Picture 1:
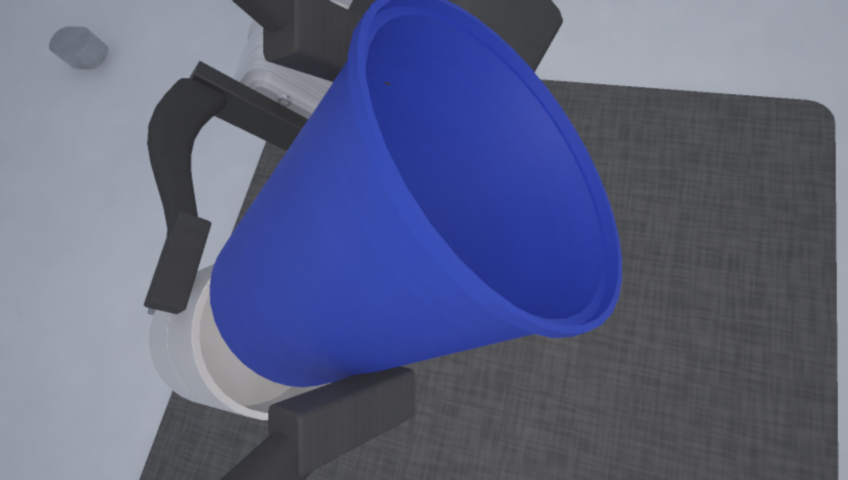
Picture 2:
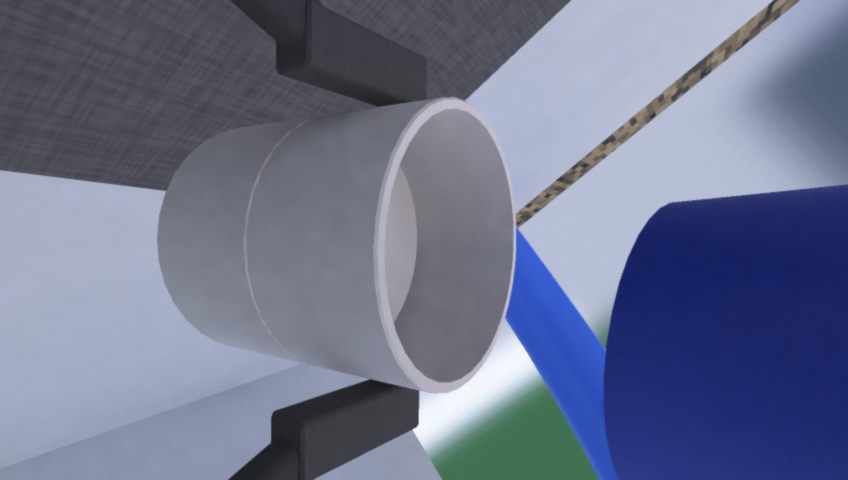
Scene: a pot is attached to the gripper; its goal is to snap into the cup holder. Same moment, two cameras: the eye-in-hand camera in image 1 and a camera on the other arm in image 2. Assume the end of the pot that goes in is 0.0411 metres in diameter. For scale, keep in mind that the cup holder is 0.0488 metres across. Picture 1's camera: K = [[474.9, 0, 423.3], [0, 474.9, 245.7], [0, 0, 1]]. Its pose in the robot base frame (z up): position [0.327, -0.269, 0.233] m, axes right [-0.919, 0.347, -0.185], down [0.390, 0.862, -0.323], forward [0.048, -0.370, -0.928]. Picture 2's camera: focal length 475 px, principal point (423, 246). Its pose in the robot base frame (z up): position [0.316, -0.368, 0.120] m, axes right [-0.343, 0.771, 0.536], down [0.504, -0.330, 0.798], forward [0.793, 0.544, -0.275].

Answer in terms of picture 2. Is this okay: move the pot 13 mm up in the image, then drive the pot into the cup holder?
No. Swing the pot's rear end 2° up in the image and 15° away from the camera, pivoting on its tip. Then make that move, and slide it straight in.

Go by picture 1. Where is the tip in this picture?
(299, 298)

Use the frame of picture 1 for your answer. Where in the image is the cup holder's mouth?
(285, 328)

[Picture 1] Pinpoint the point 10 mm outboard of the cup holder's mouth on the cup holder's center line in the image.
(300, 326)

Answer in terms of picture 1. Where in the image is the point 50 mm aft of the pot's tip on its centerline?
(445, 198)

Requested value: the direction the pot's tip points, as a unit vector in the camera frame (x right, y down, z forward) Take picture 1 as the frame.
[-0.65, 0.40, 0.64]

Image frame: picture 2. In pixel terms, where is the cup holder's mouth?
(464, 246)

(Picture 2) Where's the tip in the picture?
(672, 348)

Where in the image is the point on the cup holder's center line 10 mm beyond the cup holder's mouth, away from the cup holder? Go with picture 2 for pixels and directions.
(516, 248)

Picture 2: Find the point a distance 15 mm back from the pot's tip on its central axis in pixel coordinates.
(808, 374)

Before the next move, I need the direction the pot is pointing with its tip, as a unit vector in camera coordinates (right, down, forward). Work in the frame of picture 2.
[-0.68, -0.05, 0.73]

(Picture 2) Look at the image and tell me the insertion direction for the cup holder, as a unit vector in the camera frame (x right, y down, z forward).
[-0.85, -0.04, 0.53]

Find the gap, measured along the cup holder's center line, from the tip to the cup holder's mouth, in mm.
34 mm

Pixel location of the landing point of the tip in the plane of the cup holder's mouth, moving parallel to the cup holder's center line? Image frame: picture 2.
(455, 319)

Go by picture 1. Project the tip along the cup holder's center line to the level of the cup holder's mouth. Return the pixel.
(246, 308)
